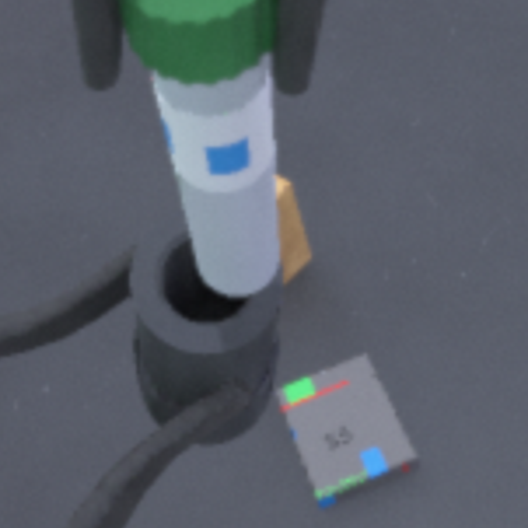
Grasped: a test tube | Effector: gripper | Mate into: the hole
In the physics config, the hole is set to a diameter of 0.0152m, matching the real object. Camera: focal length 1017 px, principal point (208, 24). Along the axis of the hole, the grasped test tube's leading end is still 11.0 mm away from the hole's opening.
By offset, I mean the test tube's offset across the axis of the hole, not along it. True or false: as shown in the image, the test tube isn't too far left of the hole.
True

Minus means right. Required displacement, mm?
5.0 mm

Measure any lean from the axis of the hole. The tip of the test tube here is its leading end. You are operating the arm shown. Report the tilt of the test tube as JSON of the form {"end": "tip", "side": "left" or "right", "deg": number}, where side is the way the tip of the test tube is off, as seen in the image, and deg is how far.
{"end": "tip", "side": "right", "deg": 5}
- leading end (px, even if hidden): (238, 257)
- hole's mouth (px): (206, 276)
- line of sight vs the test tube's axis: 21 degrees
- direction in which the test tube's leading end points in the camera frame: [0.08, 0.56, 0.82]
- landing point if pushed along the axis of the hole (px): (236, 282)
